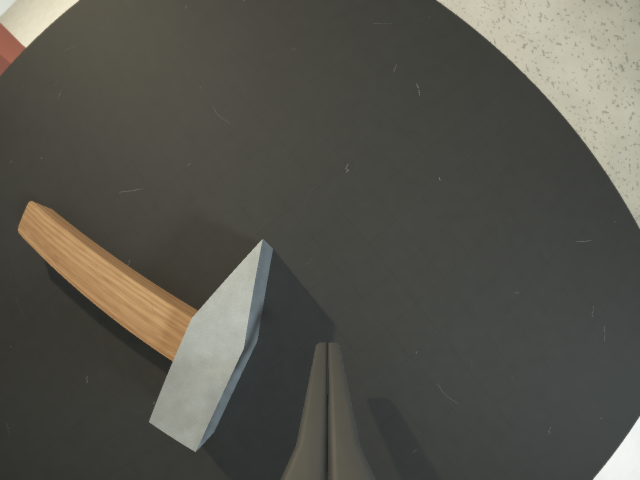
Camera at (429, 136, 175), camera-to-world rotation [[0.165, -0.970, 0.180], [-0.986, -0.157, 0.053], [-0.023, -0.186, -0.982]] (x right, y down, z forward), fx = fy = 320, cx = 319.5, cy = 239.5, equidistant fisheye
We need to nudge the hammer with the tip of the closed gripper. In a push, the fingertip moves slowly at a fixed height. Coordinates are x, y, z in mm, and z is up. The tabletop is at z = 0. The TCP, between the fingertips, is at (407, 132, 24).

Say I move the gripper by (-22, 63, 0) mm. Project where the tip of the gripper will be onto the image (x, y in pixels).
(195, 362)

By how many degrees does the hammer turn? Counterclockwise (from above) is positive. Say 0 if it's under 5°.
0

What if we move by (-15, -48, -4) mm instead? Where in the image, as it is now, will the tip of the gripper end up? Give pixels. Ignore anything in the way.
(418, 385)

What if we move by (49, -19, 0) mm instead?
(383, 250)
